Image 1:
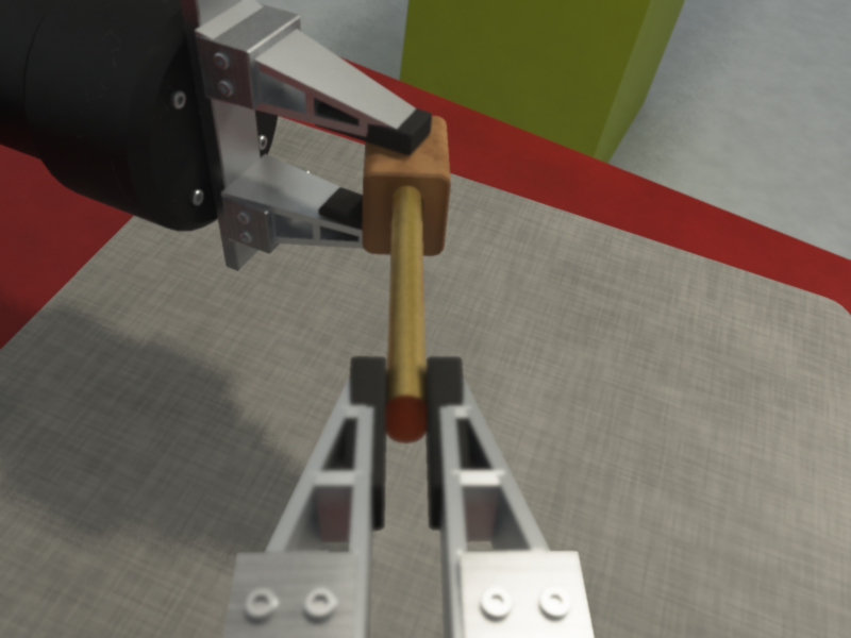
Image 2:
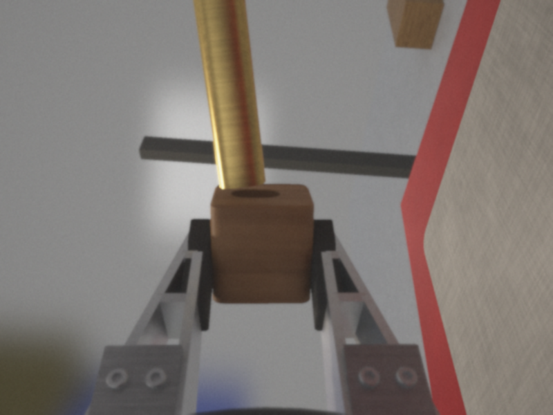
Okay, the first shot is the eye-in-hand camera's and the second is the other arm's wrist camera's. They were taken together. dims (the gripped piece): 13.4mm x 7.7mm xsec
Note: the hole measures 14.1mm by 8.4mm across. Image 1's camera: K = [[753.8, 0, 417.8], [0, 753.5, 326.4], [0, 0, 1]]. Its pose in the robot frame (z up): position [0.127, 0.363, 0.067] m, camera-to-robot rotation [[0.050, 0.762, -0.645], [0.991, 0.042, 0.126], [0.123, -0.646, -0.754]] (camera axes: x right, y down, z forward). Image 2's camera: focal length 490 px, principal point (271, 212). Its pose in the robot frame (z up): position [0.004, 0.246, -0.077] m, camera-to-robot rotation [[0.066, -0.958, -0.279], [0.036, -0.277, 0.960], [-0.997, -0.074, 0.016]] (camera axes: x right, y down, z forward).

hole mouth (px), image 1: (406, 212)
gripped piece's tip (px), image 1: (406, 207)
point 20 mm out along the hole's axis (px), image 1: (407, 260)
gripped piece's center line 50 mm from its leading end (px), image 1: (406, 326)
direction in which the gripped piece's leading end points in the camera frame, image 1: [-0.01, -0.64, 0.77]
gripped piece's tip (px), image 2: (242, 183)
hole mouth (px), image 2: (255, 193)
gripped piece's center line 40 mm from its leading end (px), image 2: (224, 37)
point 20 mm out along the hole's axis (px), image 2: (256, 124)
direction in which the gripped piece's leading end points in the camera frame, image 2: [0.10, 0.94, 0.33]
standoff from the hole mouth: 2.9 mm
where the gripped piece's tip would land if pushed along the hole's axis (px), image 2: (242, 193)
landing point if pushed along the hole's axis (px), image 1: (406, 201)

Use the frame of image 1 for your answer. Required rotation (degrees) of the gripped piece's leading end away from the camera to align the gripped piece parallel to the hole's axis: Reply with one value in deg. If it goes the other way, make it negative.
-7

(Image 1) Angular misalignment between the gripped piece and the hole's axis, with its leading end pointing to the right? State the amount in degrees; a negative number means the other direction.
0

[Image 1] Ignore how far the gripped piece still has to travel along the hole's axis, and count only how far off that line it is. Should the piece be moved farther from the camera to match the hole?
Yes

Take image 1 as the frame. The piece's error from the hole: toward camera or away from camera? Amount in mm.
Toward camera, 3.8 mm.

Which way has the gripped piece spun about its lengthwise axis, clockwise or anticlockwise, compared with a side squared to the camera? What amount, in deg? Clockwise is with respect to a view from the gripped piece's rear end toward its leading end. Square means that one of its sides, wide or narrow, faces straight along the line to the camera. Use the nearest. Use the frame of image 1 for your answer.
0°

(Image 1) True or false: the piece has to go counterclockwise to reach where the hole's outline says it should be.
False.

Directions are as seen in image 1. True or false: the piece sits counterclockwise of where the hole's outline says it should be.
True.

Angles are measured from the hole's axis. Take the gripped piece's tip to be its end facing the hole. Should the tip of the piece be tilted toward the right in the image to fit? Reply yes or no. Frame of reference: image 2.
no

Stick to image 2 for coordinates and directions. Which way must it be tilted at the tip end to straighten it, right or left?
left

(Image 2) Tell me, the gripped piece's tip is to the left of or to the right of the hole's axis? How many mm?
left, 3.8 mm
